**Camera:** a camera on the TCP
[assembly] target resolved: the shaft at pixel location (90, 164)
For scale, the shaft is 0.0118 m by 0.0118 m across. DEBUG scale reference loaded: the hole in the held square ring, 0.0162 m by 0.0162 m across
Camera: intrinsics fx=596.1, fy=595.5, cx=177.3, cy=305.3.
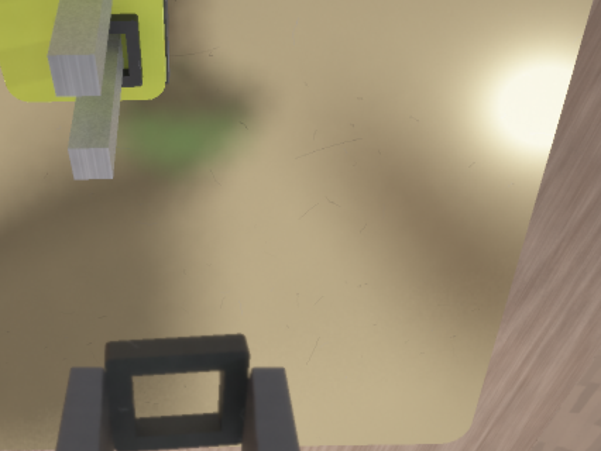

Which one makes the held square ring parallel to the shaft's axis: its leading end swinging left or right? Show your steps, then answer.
Leading end at (176, 386)
10 mm back along its center line: (180, 427)
If it were straight, that would be at (176, 435)
The difference has a component of 2.5 px right
At about 5.59 px/mm, that's 2.5 / 5.59 = 0.4 mm
Its tail end leans asin(0.4 / 10) = 2° that way, so its leading end points left
Answer: right

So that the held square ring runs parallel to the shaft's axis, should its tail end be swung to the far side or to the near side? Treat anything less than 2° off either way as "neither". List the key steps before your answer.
If it were straight, the held square ring would be seen about 62° from end-on
It's seen about 46° from end-on
Its tail end leans 62 - 46 = 16° to the near side, so its leading end points to the far side
Answer: far side

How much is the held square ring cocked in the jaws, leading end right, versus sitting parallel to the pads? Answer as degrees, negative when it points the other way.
-4

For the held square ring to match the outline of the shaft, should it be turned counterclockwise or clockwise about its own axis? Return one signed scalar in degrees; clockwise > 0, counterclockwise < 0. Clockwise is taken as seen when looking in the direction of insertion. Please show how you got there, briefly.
Across its leading end, its midline runs from (110, 390) to (242, 381)
Matched to the shaft, that would run from (110, 391) to (242, 380)
So it's rolled about 1° clockwise
Answer: -1

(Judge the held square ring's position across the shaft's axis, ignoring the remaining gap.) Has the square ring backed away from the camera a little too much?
No

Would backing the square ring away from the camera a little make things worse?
No

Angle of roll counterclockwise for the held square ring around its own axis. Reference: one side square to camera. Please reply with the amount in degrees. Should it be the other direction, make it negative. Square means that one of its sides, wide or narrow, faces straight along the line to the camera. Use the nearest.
-4
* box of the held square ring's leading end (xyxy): [104, 331, 246, 433]
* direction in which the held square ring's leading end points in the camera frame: [-0.08, -0.61, 0.78]
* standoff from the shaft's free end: 83.3 mm
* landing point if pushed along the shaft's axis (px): (176, 111)
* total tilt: 17°
